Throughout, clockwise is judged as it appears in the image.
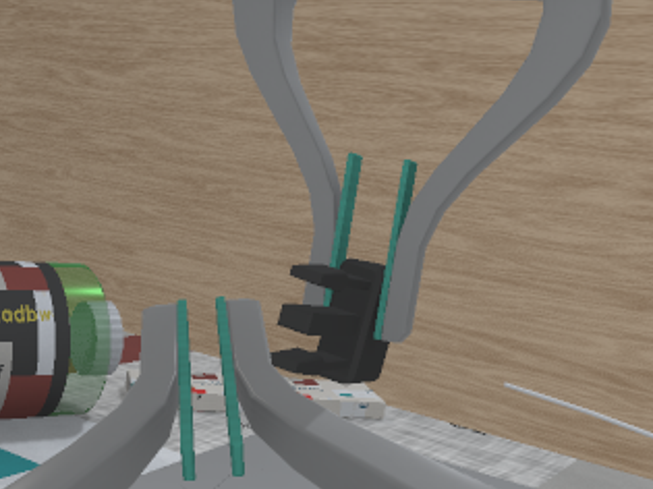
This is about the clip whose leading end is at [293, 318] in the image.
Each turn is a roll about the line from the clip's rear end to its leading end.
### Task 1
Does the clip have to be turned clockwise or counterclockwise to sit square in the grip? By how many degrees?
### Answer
Counterclockwise, 6°
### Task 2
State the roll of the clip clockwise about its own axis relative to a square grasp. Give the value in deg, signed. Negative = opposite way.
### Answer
6
